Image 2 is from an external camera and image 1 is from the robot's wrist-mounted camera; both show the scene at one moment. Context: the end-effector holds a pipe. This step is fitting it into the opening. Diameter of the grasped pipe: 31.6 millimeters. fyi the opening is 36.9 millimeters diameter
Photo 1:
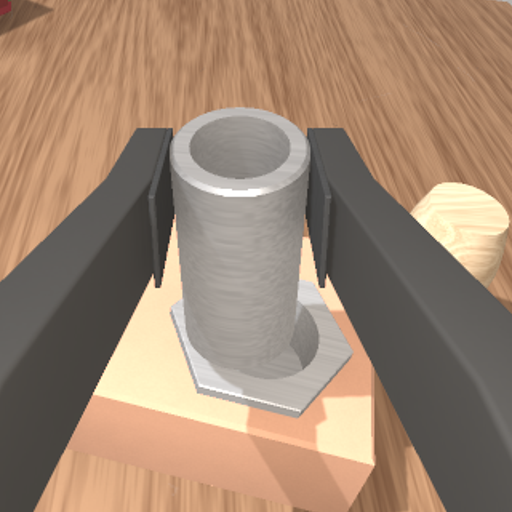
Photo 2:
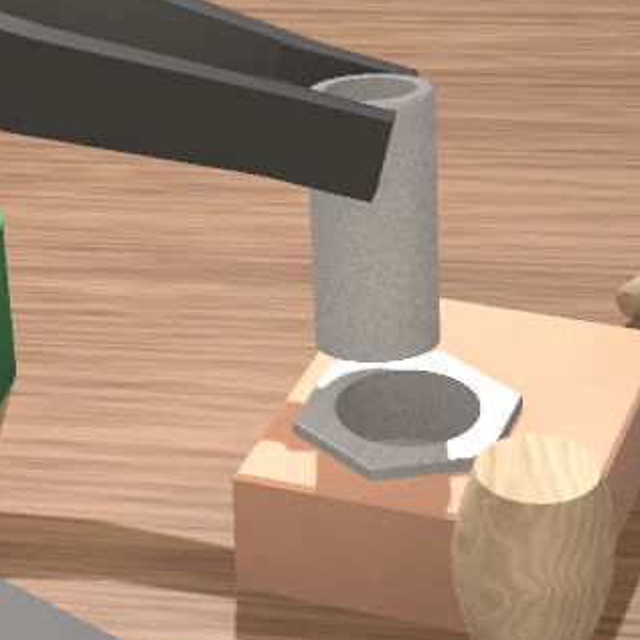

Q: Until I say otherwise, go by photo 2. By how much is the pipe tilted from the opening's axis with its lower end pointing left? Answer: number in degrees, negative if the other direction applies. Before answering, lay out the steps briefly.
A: Lower end at (377, 340)
50 mm back along its center line: (372, 148)
If it were straight, that would be at (379, 161)
The difference has a component of 7.4 px left
At about 4.12 px/mm, that's 7.4 / 4.12 = 1.8 mm
Its rear end leans asin(1.8 / 50) = 2° that way, so its lower end points right
Answer: -2
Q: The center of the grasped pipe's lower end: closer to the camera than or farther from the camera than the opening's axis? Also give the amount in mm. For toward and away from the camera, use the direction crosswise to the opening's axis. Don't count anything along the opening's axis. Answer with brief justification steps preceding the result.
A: Photo 2: lower end at (377, 340), opening at (408, 407)
Photo 1: lower end at (240, 321), opening at (262, 328)
Let g be the gap along the axis, d the offset away from photo 2's camera, and s the offset to the right in photo 2
s ≈ -7.8 mm
In photo 2 it looks 16.7 mm out along the axis: 0.85 g + 0.53 d = 16.7
In photo 1 it looks -6.7 mm across the axis (right is positive): -0.92 d - 0.39 s = -6.7
Solving: g = 13.0 mm, d = 10.6 mm
Answer: 10.6 mm farther
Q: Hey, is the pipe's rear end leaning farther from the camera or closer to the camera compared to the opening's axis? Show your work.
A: If it were straight, the pipe would be seen about 60° from end-on
It's seen about 70° from end-on
Its rear end leans 70 - 60 = 10° farther from the camera, so its lower end points closer to the camera
Answer: farther
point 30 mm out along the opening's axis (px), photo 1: (282, 261)
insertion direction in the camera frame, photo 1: [-0.17, 0.78, 0.60]
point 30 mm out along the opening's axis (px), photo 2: (409, 303)
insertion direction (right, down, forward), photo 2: [0.03, 0.82, 0.57]
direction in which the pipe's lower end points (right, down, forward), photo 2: [0.06, 0.91, 0.42]
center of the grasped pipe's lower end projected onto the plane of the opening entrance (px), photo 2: (377, 385)
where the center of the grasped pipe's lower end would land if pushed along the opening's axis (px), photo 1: (232, 349)
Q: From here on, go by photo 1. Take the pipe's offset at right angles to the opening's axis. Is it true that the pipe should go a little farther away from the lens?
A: Yes
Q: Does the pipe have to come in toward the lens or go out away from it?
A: out
